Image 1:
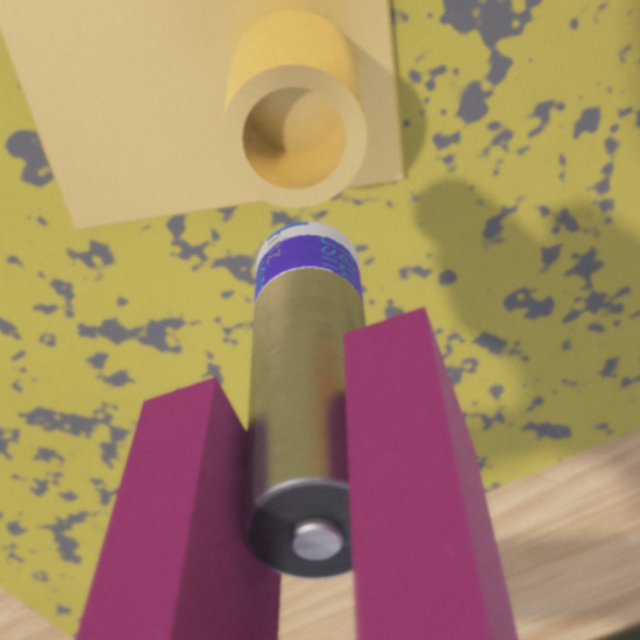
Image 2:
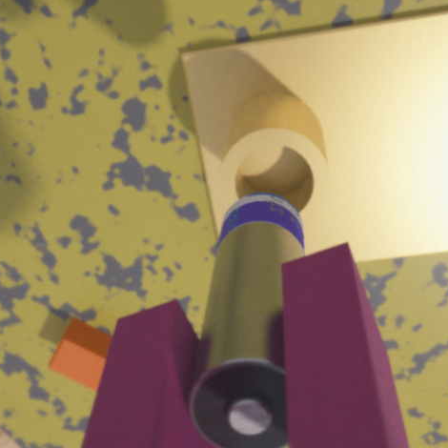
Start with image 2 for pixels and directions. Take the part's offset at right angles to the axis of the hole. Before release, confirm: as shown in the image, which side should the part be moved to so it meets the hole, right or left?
Right

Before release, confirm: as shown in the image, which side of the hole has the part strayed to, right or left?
Left

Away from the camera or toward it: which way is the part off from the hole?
toward
